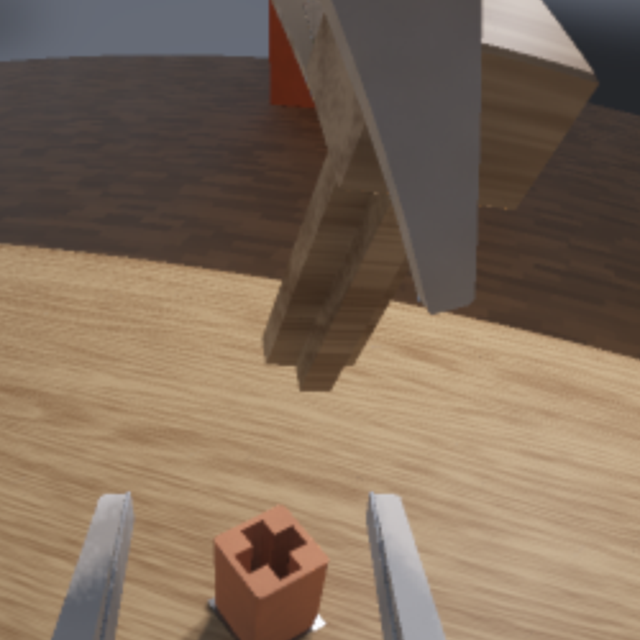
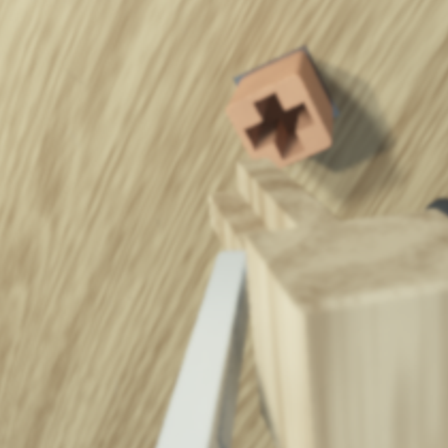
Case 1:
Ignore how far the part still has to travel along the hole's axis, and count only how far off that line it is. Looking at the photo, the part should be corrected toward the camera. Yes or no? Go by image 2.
No

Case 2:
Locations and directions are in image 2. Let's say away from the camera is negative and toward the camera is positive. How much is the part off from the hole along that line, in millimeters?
+5.5 mm

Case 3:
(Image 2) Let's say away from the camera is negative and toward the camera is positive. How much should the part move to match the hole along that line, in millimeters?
-5.5 mm

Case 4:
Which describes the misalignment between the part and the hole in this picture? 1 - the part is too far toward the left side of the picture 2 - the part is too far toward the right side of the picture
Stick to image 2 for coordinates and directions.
1

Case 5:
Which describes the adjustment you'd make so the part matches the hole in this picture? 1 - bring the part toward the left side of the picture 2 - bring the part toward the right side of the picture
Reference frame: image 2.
2

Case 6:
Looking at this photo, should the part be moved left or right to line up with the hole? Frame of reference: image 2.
It should be moved right.

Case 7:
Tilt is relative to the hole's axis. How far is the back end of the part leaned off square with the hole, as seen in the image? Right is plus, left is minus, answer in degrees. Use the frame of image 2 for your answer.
15.6°

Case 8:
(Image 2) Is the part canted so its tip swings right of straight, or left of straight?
Left

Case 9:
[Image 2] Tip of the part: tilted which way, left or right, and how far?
15.6° to the left

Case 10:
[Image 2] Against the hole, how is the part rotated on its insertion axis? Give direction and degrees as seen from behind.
Clockwise 24.2°

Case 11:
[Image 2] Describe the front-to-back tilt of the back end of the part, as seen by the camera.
Leaning toward the camera

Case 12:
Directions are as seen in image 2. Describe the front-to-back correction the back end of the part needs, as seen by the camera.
Leaning away from the camera
